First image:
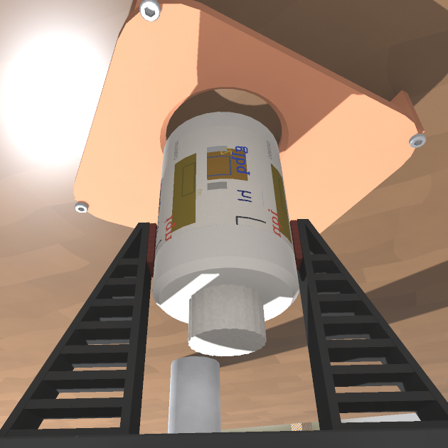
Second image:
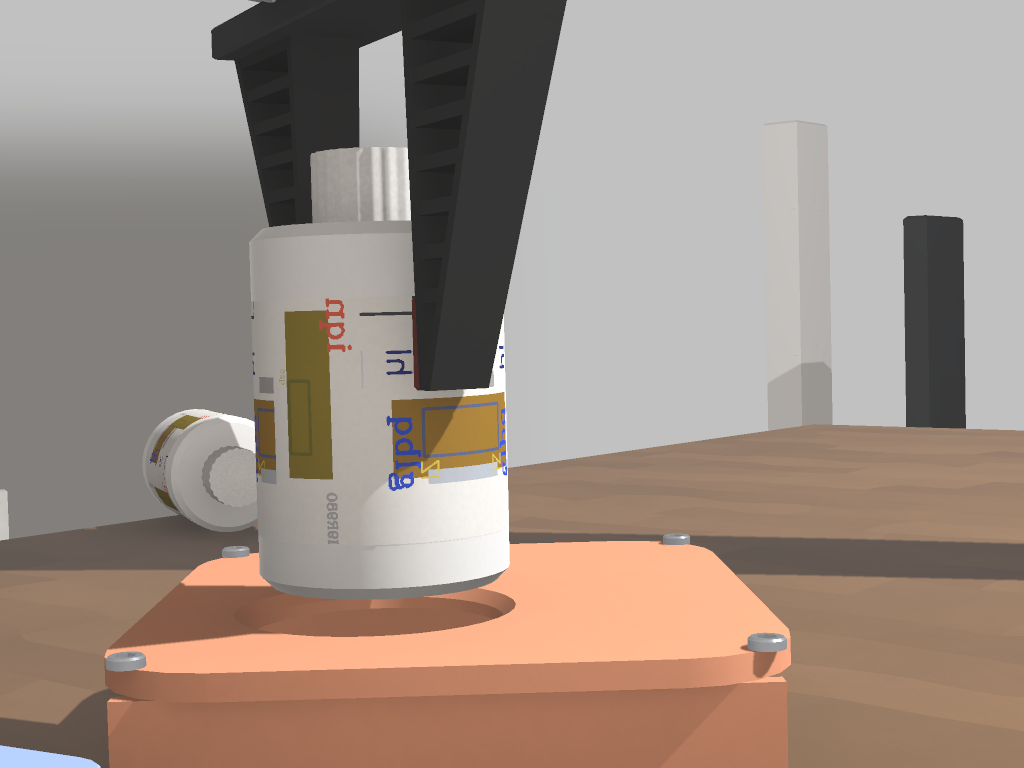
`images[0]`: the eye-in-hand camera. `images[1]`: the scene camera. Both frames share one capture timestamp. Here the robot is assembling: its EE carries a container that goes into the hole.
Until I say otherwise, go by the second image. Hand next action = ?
Shift the container 1.8 mm to the left and 0.6 mm away from the viewer. Then guide it straight in.
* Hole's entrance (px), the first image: (224, 144)
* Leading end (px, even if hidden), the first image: (220, 156)
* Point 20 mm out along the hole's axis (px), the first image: (225, 185)
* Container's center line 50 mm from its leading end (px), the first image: (225, 278)
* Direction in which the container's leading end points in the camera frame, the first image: [-0.02, -0.83, 0.55]
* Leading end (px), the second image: (385, 579)
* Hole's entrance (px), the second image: (375, 607)
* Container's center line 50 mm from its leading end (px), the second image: (377, 274)
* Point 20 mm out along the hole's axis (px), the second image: (372, 486)
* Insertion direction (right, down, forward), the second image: [0.03, 1.00, 0.04]
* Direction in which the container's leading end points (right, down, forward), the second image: [0.03, 1.00, 0.04]
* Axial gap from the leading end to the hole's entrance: 4.7 mm
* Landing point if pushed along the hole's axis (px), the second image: (386, 608)
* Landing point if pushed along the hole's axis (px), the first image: (220, 147)

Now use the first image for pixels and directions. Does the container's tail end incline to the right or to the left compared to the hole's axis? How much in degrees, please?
0 degrees

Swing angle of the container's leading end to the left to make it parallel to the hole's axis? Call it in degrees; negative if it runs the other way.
0
